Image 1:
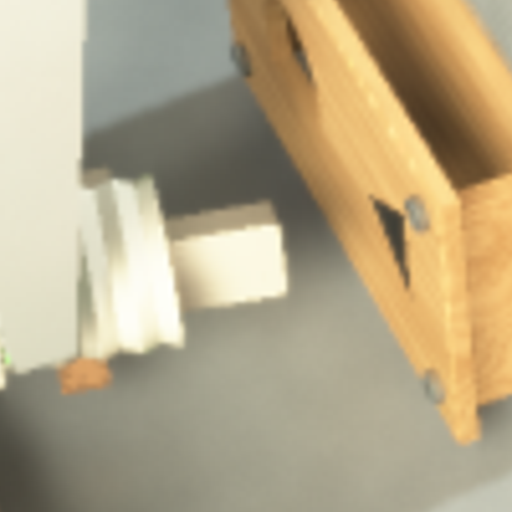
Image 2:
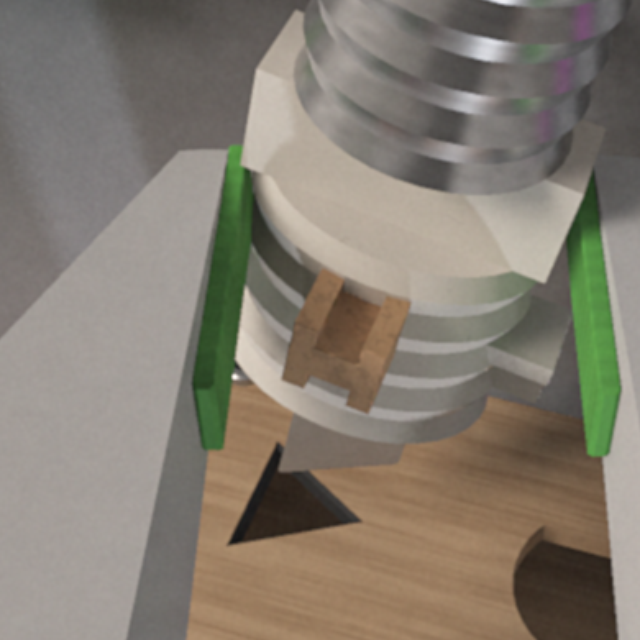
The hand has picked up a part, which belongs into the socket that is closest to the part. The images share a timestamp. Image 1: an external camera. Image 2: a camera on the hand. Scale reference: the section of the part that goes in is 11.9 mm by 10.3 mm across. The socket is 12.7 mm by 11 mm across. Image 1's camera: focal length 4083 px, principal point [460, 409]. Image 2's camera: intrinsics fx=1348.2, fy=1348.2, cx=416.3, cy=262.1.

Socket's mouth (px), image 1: [394, 235]
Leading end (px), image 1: [279, 239]
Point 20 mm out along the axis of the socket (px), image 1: [240, 287]
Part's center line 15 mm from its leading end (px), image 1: [156, 260]
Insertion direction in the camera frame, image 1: [0.92, -0.32, 0.23]
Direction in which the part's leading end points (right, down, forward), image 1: [0.98, -0.17, 0.09]
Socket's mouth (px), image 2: [289, 501]
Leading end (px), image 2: [332, 440]
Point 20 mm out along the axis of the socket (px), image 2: [279, 377]
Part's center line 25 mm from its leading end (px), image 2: [381, 275]
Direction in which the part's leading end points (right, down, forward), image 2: [-0.21, 0.65, 0.73]
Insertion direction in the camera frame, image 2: [-0.02, 0.72, 0.70]
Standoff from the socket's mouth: 12.9 mm
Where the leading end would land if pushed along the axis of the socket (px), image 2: [335, 516]
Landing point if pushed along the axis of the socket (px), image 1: [377, 206]
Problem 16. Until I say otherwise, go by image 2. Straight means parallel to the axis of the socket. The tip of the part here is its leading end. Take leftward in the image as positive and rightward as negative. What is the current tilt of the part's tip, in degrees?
10.8°
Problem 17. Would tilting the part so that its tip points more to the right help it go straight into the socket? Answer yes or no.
yes
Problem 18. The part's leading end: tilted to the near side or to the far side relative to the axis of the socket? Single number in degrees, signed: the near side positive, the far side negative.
-5.0
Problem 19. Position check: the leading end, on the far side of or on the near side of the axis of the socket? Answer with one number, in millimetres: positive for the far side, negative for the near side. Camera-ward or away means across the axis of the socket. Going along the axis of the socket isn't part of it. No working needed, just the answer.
-2.4
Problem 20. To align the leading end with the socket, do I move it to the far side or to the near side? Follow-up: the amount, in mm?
2.4 mm to the far side
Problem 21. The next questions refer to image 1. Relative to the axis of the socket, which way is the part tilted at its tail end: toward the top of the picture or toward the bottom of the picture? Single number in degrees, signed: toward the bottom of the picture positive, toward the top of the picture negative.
-8.6
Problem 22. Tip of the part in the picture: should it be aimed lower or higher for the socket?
higher
